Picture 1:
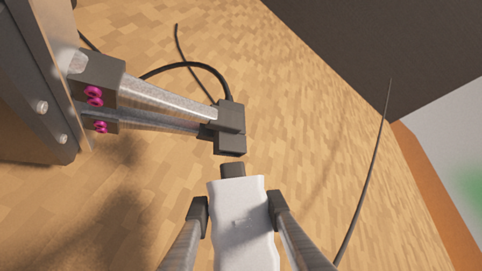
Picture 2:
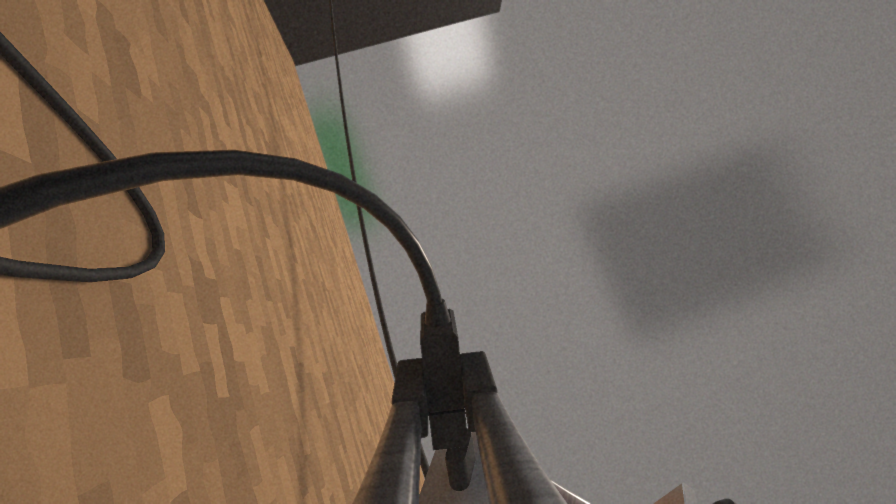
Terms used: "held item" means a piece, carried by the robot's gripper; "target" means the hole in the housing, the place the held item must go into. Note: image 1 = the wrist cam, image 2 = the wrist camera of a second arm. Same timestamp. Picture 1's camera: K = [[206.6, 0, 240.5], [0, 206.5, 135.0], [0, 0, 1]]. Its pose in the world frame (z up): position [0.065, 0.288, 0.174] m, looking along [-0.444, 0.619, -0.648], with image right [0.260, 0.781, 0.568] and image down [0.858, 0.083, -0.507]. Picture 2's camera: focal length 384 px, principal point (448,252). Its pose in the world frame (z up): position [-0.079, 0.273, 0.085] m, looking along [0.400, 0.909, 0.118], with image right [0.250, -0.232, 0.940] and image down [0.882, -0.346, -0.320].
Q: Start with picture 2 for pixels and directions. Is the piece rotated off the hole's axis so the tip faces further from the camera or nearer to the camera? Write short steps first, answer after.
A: Tip at (458,444)
20 mm back along its center line: (466,490)
If it were straight, that would be at (463,495)
The difference has a component of 5.1 px further from the camera
At about 2.6 px/mm, that's 5.1 / 2.6 = 2.0 mm
Its tail end leans asin(2.0 / 20) = 6° that way, so its tip points nearer to the camera
Answer: nearer

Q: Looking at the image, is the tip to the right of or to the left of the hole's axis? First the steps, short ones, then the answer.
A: Tip at (458,444), hole at (448,427)
Gap along the axis ≈ 6.5 mm
Pushed straight in, it lands at (456,426)
Its miss has a component of 8.1 px to the right
Scale that way ≈ 3.23 px/mm
Offset = 8.1 / 3.23 = 2.5 mm
Answer: right

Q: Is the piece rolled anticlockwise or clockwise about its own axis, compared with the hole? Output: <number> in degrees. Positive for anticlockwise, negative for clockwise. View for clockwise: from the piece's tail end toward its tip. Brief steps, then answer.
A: Across its tip, its midline runs from (449,443) to (468,445)
Matched to the hole, that would run from (448,445) to (468,442)
So it's rolled about 19° anticlockwise
Answer: 19

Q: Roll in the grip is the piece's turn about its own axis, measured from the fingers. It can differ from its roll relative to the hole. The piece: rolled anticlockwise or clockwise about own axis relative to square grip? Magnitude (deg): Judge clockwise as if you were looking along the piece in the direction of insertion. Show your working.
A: Across its tip, its midline runs from (449,443) to (468,445)
Square in the fingers, that would run from (449,441) to (467,446)
So it's rolled about 9° clockwise
Answer: clockwise, 9°
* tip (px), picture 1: (231,163)
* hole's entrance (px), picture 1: (230,154)
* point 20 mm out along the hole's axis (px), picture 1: (230,187)
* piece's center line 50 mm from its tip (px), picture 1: (245,259)
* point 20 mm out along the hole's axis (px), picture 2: (454,480)
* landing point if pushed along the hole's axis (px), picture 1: (231,153)

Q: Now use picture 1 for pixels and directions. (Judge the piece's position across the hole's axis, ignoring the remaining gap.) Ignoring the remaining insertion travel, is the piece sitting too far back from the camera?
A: No.

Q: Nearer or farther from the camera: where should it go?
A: farther

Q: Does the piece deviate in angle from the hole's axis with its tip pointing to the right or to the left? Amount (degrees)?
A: left, 6°

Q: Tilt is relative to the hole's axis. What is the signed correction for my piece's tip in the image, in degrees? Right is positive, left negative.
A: 6°
